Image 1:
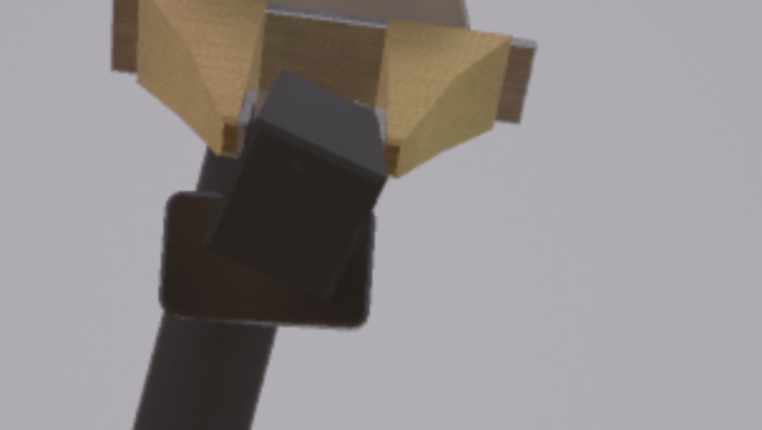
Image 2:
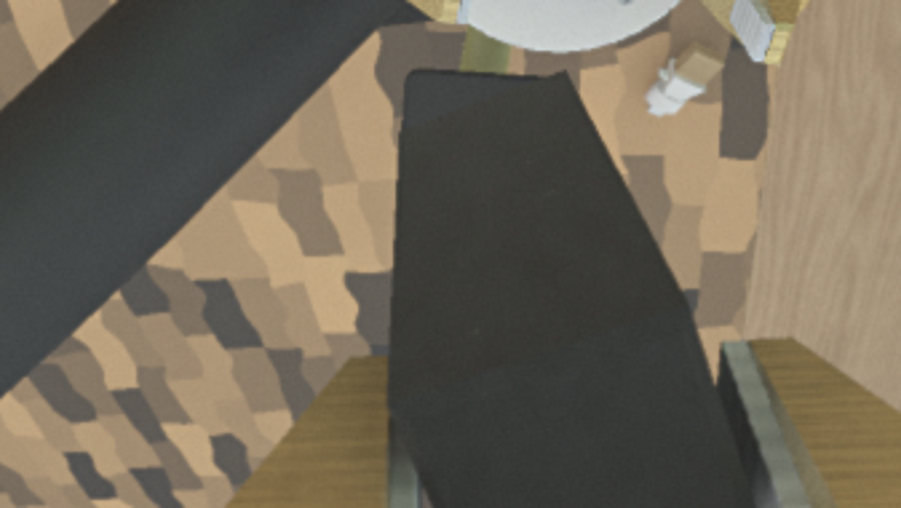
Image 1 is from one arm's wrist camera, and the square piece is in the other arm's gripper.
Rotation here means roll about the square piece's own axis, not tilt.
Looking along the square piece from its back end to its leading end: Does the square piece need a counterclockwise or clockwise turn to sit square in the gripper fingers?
clockwise
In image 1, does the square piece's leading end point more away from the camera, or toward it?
toward
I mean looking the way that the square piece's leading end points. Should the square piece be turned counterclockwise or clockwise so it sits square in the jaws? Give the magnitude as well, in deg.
clockwise, 18°
